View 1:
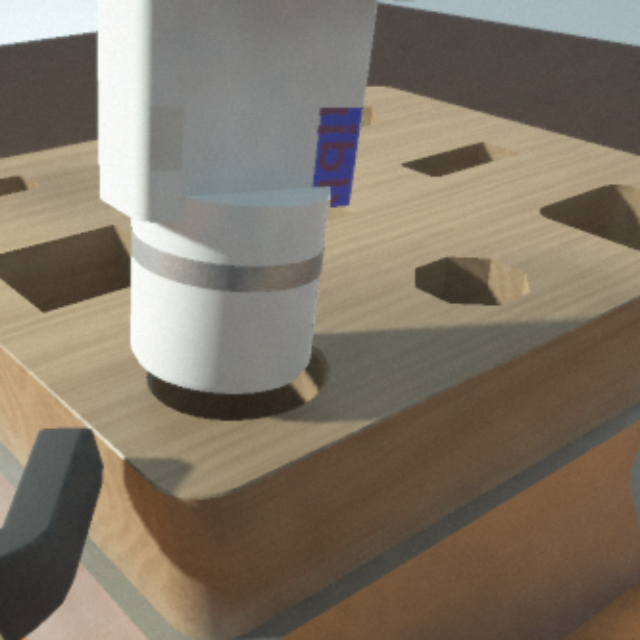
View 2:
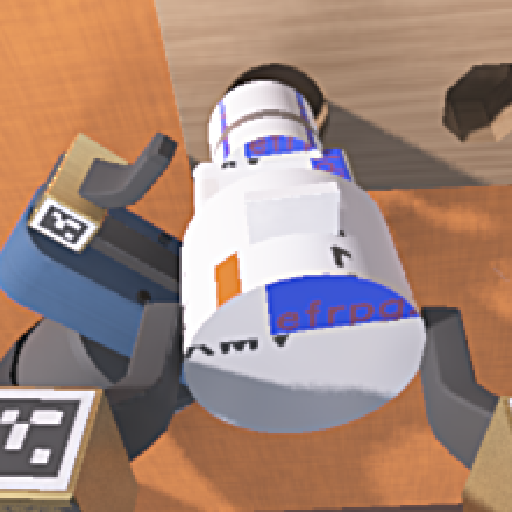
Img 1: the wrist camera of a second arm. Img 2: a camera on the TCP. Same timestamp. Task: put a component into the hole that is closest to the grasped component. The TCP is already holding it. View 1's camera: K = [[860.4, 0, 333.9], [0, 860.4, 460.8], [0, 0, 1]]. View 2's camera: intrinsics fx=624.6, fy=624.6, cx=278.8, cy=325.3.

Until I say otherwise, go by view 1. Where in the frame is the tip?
(221, 354)
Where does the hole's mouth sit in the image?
(239, 370)
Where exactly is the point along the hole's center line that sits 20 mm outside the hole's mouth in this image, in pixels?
(231, 250)
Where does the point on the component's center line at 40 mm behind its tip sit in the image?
(240, 72)
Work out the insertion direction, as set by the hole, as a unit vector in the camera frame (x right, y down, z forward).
[-0.01, 0.81, 0.59]
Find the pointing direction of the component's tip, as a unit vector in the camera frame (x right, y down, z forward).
[-0.13, 0.85, 0.51]
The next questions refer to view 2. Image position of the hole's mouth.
(275, 117)
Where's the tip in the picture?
(262, 129)
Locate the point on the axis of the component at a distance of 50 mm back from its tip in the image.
(285, 253)
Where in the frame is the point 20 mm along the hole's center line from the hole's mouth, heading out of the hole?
(272, 158)
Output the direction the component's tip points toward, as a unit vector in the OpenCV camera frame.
[-0.11, -0.72, 0.68]
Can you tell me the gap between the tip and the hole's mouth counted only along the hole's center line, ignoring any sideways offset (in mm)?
4.4 mm
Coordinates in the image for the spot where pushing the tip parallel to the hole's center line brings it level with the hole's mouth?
(263, 120)
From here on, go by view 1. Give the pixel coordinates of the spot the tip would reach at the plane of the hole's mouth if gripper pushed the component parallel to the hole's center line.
(223, 379)
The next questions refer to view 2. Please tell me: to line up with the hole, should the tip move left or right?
Right
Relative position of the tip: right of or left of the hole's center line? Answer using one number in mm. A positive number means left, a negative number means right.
3.3
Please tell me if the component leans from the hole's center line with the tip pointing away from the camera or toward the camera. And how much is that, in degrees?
Away, 1 degree
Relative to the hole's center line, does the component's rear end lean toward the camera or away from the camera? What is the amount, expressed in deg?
Toward, 1 degree
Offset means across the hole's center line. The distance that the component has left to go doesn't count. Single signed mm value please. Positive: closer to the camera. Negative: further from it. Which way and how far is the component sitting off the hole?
-1.4
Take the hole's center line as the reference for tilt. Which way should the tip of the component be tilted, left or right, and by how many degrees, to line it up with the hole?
Right, 8 degrees
